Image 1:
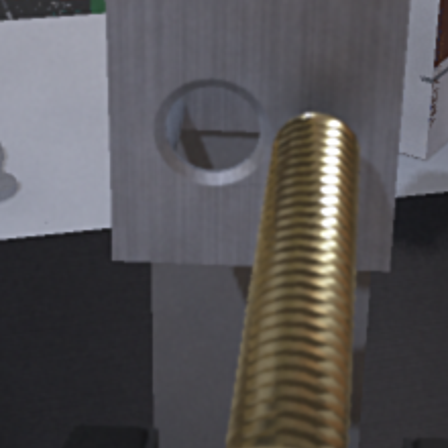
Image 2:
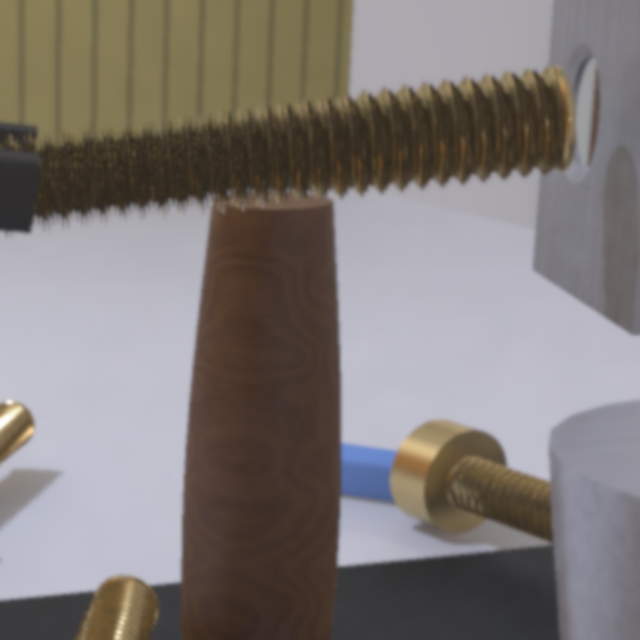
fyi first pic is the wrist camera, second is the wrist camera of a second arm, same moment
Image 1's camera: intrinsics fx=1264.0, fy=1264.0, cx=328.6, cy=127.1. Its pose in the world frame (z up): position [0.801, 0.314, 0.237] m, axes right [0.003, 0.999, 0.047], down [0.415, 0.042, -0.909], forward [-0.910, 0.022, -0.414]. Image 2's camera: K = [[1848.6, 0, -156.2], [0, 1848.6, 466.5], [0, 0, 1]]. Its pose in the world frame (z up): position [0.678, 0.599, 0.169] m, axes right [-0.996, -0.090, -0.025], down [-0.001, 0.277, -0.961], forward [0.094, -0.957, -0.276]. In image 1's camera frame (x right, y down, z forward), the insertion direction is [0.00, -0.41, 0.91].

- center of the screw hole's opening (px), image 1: (212, 133)
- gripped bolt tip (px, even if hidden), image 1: (316, 149)
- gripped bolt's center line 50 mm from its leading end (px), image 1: (298, 333)
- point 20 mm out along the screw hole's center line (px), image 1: (202, 182)
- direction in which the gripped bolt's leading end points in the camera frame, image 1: [0.04, -0.51, 0.86]
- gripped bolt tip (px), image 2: (563, 118)
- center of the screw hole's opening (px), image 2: (578, 113)
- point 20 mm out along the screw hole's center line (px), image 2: (446, 115)
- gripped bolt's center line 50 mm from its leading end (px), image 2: (215, 161)
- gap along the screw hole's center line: 7 mm
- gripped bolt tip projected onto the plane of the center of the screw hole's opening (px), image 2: (616, 117)
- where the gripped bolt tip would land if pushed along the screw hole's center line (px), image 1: (316, 131)

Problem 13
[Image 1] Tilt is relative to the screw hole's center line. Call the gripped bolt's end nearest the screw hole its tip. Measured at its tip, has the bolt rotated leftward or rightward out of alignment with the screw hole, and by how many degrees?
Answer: Rightward, 2°

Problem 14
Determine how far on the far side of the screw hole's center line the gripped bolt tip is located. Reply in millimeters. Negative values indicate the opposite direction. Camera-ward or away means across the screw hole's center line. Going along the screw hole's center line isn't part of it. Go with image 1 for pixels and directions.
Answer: -2

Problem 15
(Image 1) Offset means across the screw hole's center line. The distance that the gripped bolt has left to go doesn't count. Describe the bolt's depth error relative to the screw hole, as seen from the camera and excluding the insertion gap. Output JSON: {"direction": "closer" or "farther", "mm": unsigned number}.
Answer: {"direction": "closer", "mm": 2}

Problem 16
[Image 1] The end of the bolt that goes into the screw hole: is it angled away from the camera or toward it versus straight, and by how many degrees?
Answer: Toward the camera, 7°

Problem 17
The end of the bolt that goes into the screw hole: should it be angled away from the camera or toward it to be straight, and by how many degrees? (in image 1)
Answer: Away from the camera, 7°

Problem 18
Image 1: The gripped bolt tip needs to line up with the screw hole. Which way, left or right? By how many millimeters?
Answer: left, 19 mm

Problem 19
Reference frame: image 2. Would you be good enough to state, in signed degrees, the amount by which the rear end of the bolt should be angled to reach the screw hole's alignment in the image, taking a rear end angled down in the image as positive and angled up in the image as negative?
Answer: -6°

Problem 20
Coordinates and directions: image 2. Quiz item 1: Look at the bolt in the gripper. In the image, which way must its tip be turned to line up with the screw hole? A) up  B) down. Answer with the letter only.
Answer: B

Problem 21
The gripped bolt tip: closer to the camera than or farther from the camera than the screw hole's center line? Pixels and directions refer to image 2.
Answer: closer

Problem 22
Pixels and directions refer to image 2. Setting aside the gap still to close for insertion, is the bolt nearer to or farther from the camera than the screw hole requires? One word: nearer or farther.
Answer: nearer
